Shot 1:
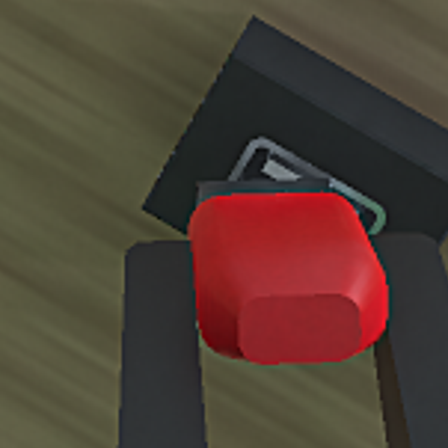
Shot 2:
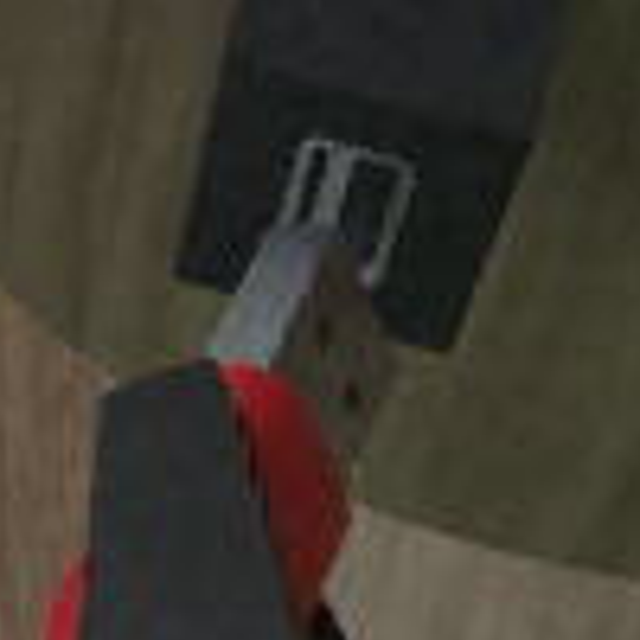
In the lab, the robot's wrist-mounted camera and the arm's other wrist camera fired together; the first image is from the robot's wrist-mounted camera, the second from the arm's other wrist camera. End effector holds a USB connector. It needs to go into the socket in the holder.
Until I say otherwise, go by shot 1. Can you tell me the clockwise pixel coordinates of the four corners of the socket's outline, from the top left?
(258, 143), (379, 214), (350, 260), (230, 189)
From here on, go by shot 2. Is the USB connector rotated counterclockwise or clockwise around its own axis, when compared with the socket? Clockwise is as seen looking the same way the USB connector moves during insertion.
Counterclockwise
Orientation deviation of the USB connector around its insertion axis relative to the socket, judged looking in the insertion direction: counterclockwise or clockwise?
counterclockwise
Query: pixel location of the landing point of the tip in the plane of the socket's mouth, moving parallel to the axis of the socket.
(349, 249)
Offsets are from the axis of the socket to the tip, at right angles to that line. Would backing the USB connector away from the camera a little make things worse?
Yes
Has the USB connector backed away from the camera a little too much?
Yes
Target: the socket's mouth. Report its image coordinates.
(341, 214)
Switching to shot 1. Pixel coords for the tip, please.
(262, 203)
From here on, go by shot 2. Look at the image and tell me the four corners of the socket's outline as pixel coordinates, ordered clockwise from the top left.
(314, 144), (404, 168), (366, 281), (282, 258)
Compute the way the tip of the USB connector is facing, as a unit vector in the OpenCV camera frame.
[0.40, -0.68, 0.62]
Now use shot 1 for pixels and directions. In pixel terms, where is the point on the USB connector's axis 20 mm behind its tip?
(281, 266)
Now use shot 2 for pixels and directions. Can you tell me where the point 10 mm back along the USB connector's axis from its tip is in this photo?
(276, 419)
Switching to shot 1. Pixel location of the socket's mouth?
(305, 202)
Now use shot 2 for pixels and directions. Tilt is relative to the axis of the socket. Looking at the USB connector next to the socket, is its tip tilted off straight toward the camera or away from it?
Its tip is tilted off away from the camera.
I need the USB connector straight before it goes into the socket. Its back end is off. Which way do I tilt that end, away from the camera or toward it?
Away from the camera.
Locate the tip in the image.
(337, 295)
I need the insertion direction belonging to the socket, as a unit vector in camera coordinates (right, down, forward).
[0.26, -0.81, 0.53]
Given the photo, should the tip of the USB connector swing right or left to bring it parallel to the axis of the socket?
Left
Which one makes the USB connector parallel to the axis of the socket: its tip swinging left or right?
Left
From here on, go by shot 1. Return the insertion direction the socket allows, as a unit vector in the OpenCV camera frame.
[0.16, -0.24, 0.96]
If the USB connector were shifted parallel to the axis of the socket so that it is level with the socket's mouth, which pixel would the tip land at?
(266, 192)
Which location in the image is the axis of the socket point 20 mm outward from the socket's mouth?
(280, 279)
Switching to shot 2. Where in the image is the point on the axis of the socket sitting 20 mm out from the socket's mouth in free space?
(261, 512)
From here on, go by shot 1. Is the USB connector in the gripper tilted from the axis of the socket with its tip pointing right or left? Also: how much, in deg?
9° left
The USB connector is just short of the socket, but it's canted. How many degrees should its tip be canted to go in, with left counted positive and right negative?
-9°
